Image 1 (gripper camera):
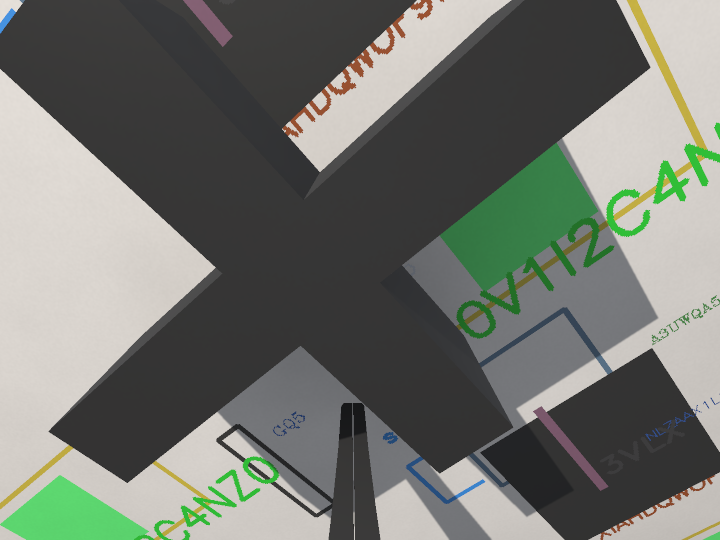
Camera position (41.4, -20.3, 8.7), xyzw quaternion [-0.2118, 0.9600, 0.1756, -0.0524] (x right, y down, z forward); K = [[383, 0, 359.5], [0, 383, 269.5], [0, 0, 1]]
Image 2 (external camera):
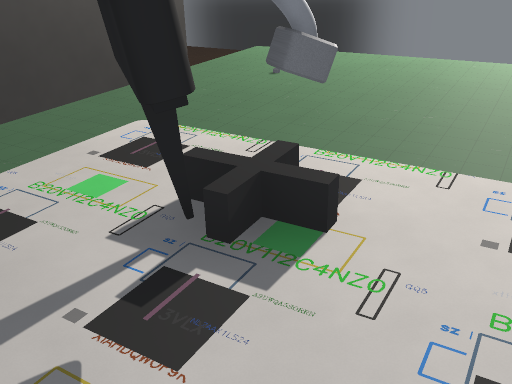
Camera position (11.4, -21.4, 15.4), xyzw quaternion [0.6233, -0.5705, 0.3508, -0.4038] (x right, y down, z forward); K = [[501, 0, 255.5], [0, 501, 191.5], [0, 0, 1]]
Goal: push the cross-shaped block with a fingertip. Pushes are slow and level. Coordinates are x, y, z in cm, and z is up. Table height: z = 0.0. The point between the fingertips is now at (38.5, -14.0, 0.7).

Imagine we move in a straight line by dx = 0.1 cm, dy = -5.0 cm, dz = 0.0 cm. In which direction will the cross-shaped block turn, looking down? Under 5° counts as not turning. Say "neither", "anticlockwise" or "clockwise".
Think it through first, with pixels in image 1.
The push goes from (352, 408) to (445, 236).
In image 1, it goes mostly up.
The center of mass is at (311, 246). Projected to the push's height, it's at (315, 232).
The push's line passes right of the center of mass.
Pushing up, right of the center of mass, turns it counterclockwise.
Answer: anticlockwise
